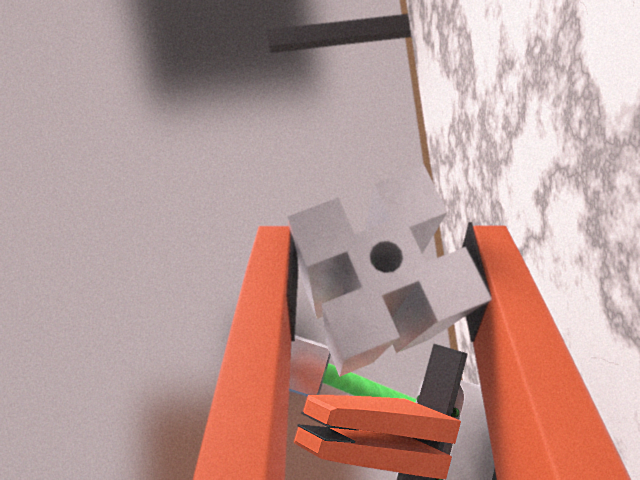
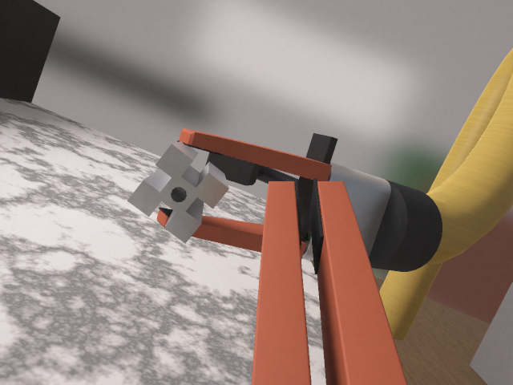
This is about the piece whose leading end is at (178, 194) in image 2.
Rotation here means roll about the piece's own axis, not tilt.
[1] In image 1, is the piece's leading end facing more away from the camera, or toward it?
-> Away
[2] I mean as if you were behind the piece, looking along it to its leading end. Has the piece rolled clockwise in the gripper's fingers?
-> No
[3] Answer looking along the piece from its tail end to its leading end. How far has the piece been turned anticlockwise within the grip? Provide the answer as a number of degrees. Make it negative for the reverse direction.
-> 22
